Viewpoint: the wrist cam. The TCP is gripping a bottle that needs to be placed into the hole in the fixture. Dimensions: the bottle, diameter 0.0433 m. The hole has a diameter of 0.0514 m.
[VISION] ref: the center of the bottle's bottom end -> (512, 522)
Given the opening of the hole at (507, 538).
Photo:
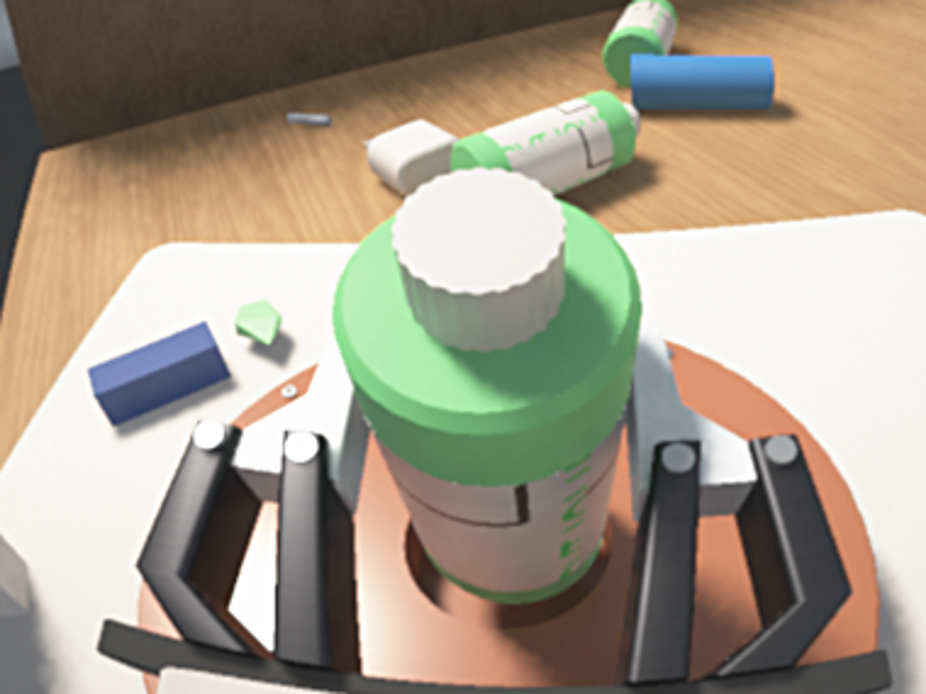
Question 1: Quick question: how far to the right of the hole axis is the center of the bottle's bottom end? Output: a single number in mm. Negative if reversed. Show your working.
Leading end at (512, 522), hole at (507, 538)
Gap along the axis ≈ 7.1 mm
Pushed straight in, it lands at (515, 536)
Its miss has a component of 8.6 px to the right
Scale that way ≈ 4.08 px/mm
Offset = 8.6 / 4.08 = 2.1 mm
Answer: 2.1

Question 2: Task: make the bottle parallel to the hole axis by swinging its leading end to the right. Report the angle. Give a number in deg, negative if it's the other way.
0

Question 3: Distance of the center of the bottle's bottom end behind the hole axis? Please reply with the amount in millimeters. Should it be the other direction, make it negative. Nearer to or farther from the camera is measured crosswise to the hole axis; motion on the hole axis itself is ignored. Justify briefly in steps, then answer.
Leading end at (512, 522), hole at (507, 538)
Gap along the axis ≈ 7.1 mm
Pushed straight in, it lands at (515, 536)
Its miss has a component of 0.6 px away from the viewer
Scale that way ≈ 3.3 px/mm
Offset = 0.6 / 3.3 = 0.2 mm
Answer: 0.2

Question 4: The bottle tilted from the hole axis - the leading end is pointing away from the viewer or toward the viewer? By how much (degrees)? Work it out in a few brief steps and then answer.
Leading end at (512, 522)
50 mm back along its center line: (501, 430)
If it were straight, that would be at (491, 386)
The difference has a component of 40.6 px toward the viewer
At about 3.93 px/mm, that's 40.6 / 3.93 = 10.3 mm
Its rear end leans asin(10.3 / 50) = 12° that way, so its leading end points away from the viewer
Answer: 12° away

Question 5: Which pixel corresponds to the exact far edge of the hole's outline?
(493, 460)

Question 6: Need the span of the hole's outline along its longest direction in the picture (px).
209

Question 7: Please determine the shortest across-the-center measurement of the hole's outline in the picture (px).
168

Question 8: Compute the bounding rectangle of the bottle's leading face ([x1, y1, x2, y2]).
[431, 452, 595, 596]

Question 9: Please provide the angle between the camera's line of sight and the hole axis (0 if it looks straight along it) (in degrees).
31
